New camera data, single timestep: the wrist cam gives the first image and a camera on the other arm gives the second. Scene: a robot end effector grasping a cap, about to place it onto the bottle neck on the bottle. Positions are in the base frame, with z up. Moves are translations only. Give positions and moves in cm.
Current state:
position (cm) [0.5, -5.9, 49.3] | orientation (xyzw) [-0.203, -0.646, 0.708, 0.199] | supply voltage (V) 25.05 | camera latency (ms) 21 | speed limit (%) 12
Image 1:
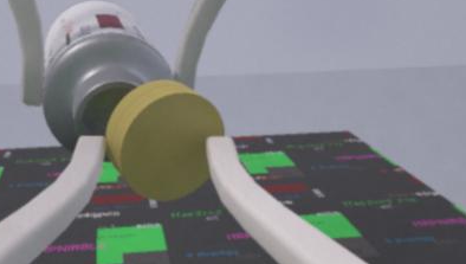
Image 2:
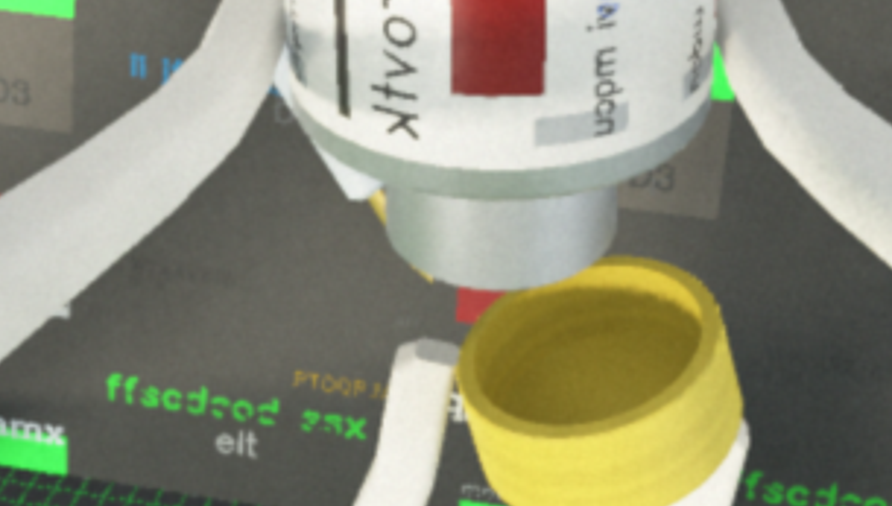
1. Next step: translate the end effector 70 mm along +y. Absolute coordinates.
[0.5, 1.1, 49.3]
